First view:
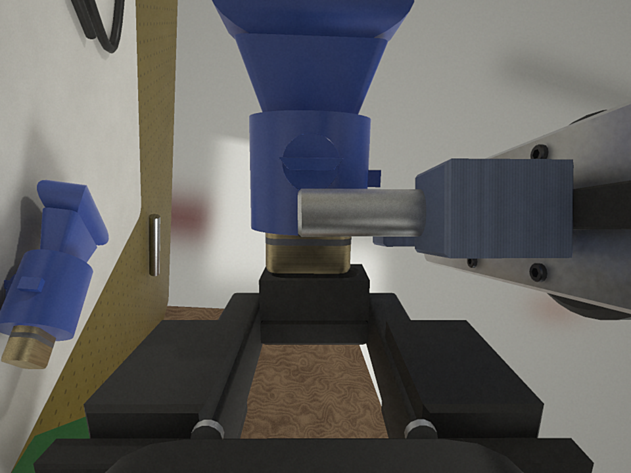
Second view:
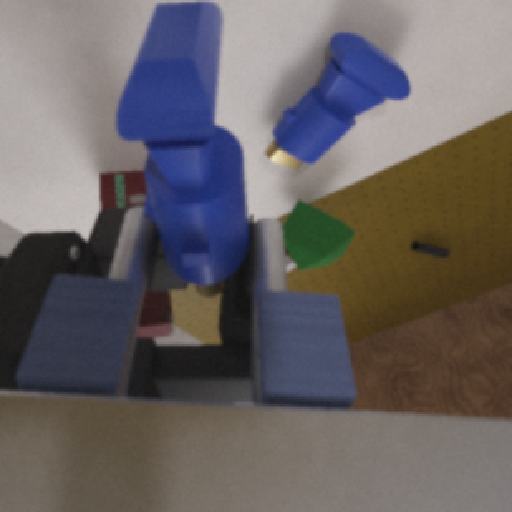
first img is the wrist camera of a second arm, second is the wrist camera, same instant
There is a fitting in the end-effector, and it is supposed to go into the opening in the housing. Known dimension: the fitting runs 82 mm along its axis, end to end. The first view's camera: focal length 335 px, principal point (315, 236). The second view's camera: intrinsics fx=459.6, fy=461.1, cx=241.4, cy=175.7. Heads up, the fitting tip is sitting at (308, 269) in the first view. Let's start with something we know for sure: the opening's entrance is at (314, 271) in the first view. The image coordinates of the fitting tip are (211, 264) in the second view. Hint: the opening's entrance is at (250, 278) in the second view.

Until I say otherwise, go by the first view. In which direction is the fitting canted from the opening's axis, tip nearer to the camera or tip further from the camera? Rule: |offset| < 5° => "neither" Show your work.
If it were straight, the fitting would be seen about 73° from end-on
It's seen about 74° from end-on
Its back end leans 74 - 73 = 1° further from the camera, so its tip points nearer to the camera
Answer: neither
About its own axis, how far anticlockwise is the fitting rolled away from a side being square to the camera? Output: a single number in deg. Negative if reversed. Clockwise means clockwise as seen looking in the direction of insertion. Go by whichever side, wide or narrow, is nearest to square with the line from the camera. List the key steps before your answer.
Across its tip, its midline runs from (268, 269) to (347, 269)
Square to the camera, that would run from (268, 268) to (347, 269)
So it's rolled about 1° anticlockwise
Answer: 1
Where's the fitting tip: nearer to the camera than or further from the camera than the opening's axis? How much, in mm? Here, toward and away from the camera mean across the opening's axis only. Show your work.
The first view: tip at (308, 269), opening at (314, 271)
The second view: tip at (211, 264), opening at (250, 278)
Let g be the gap along the axis, d the offset away from the first view's camera, and s the offset to the right in the first view
s ≈ -2.1 mm
In the first view it looks 0.6 mm out along the axis: 0.95 g + 0.31 d = 0.6
In the second view it looks -12.8 mm across the axis (right is positive): 0.99 d - 0.1 s = -12.8
Solving: g = 4.9 mm, d = -13.1 mm
Answer: nearer, 13.1 mm
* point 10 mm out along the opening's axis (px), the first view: (314, 244)
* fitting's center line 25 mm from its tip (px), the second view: (202, 212)
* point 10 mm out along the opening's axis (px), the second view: (248, 259)
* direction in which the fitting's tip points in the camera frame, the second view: [0.06, 0.75, 0.65]
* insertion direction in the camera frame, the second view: [0.08, 0.76, 0.64]
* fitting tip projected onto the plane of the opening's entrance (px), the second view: (212, 274)
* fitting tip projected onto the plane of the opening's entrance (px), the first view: (308, 284)
